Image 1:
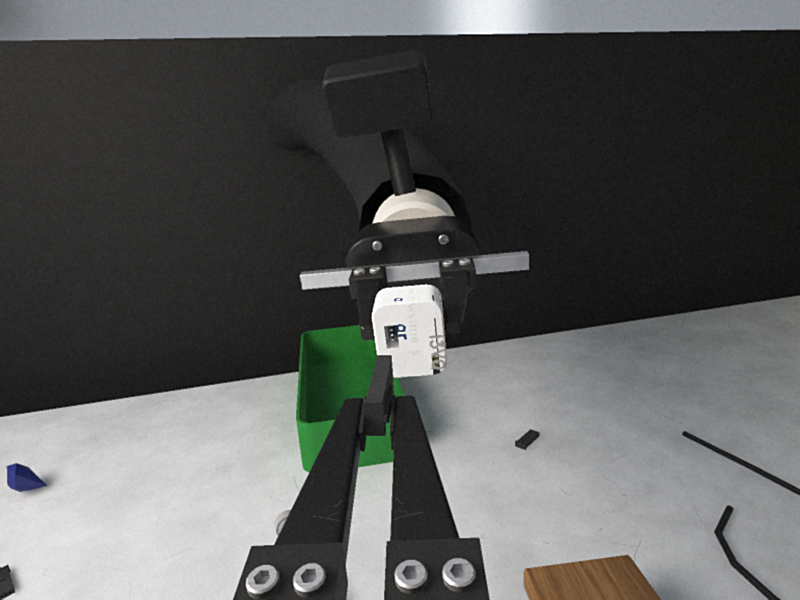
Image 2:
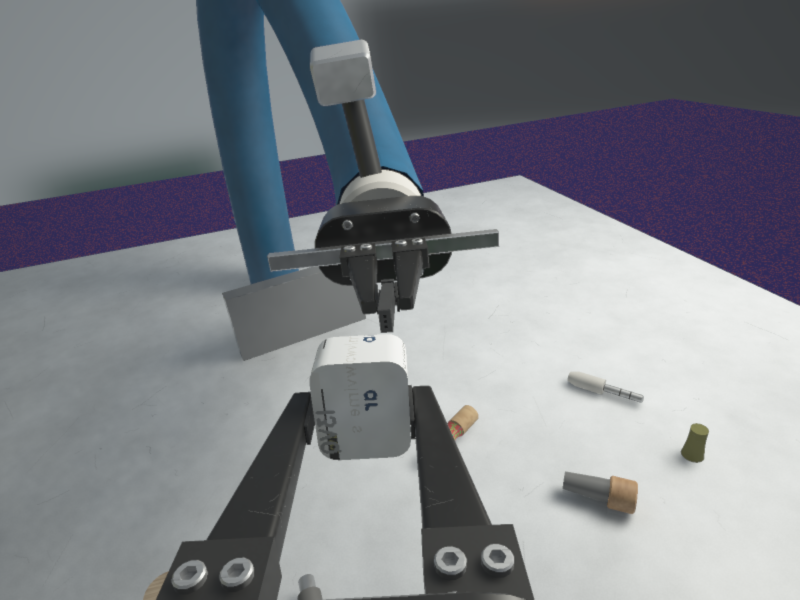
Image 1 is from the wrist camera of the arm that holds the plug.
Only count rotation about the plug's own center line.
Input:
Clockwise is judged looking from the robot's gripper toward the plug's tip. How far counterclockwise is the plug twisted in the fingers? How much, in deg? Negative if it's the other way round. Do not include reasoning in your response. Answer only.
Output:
0
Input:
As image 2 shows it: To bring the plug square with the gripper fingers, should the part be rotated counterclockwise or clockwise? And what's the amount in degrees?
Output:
0°
